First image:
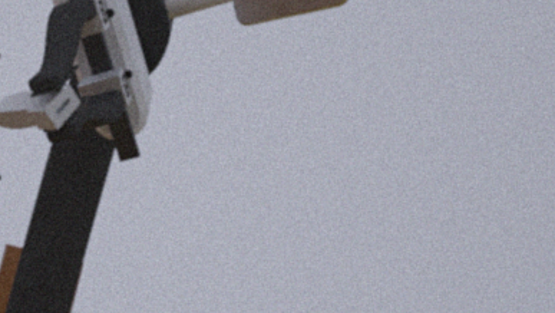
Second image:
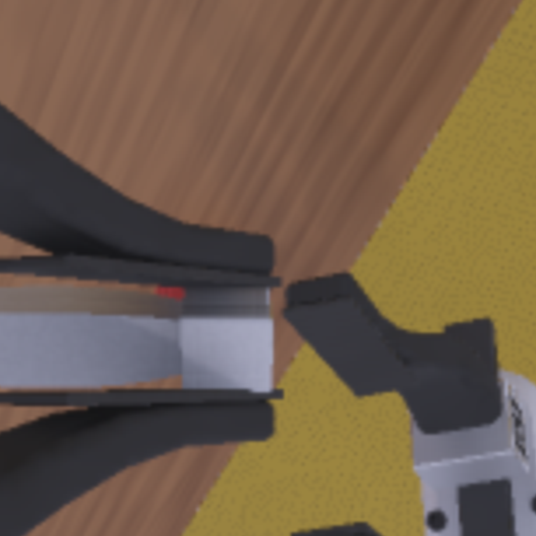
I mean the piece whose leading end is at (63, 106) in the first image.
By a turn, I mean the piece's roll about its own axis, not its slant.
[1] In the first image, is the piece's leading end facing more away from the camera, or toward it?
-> toward
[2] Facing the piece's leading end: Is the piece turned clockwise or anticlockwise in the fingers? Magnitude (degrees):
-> 18 deg anticlockwise
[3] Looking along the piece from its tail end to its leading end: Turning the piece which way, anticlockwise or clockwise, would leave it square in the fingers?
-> anticlockwise
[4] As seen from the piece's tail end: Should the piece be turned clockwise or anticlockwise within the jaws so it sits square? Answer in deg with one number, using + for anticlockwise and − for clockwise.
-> 18
